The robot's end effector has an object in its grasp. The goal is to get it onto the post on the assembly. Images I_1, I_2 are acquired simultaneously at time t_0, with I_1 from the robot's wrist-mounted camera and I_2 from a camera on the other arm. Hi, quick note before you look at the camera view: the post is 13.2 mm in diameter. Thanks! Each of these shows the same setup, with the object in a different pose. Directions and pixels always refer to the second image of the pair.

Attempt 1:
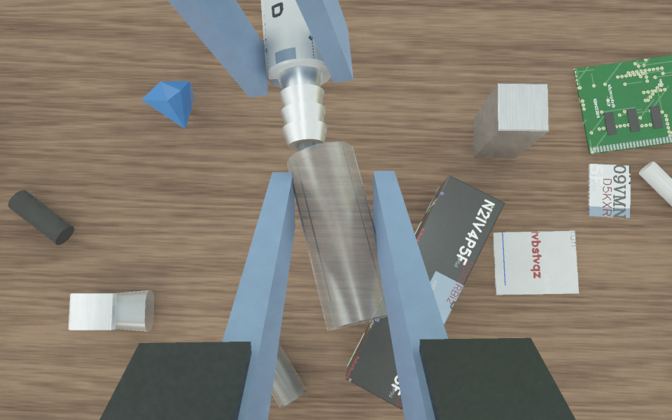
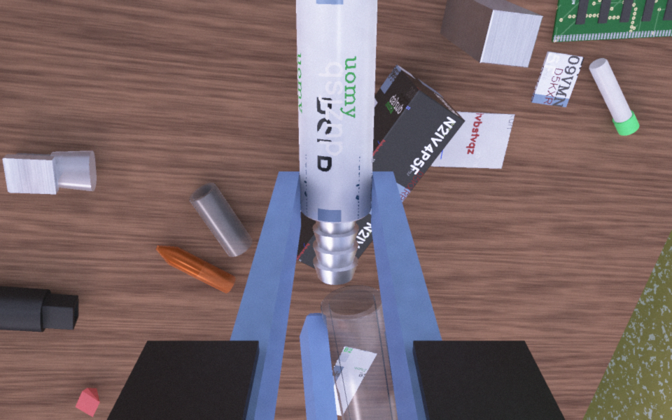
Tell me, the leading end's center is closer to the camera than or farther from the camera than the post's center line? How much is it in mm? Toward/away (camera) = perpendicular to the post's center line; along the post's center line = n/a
Closer, 5.4 mm
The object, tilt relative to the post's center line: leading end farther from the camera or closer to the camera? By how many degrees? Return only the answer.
0°
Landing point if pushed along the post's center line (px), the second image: (352, 285)

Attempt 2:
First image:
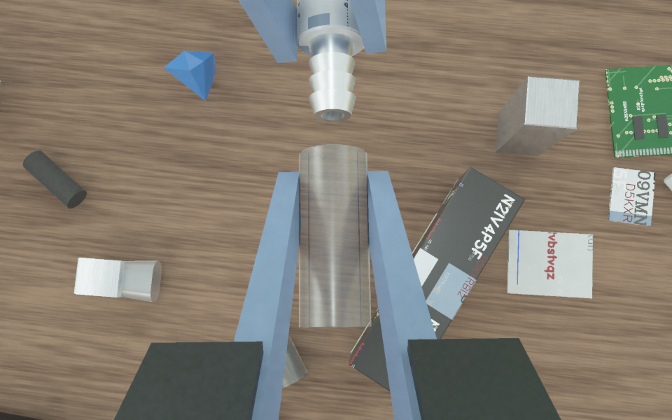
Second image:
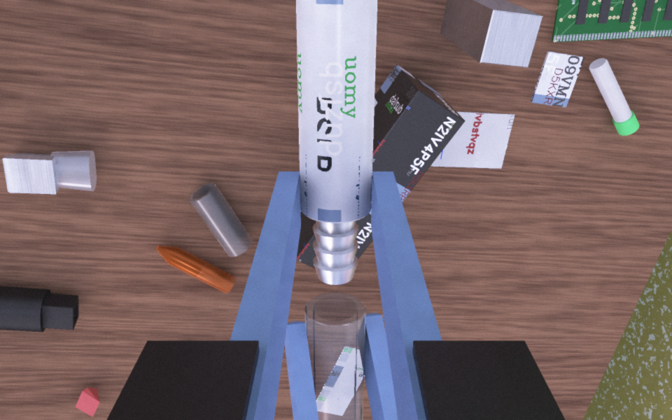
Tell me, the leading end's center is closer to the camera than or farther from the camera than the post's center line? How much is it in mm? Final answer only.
0.0 mm
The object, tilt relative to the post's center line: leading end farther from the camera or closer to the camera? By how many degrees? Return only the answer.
0°
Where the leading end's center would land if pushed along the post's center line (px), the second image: (335, 275)
